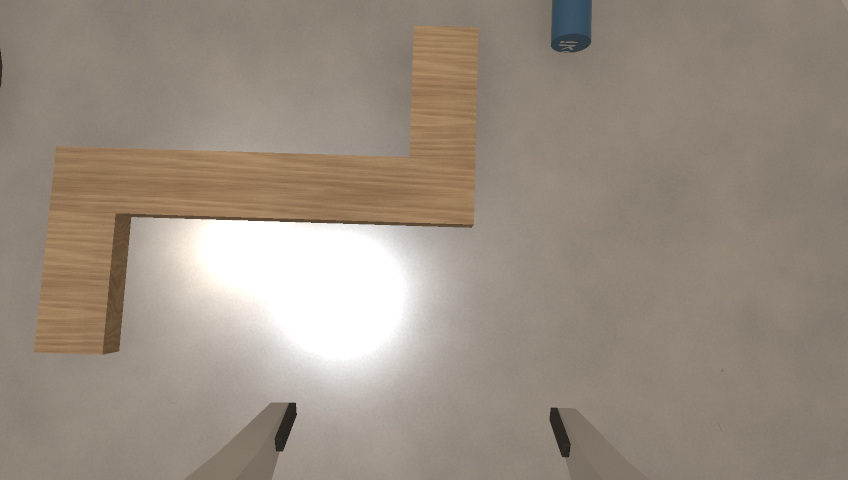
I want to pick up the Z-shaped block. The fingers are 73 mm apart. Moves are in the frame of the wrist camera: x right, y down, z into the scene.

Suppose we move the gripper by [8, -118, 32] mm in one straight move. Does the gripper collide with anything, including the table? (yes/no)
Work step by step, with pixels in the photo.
Path of the gripper's tip: [423, 410] to [446, 45]
Height above the table: 56 mm to 35 mm
Nothing is in the way.
Answer: no

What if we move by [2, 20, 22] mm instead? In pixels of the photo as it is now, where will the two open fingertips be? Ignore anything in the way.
[321, 445] and [540, 449]

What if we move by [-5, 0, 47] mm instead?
[315, 366] and [504, 369]

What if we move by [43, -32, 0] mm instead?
[447, 295] and [700, 300]

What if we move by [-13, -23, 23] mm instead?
[275, 316] and [492, 320]

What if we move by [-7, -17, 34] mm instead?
[301, 327] and [505, 330]

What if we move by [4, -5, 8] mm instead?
[316, 382] and [555, 387]

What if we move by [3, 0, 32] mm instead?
[328, 376] and [534, 380]
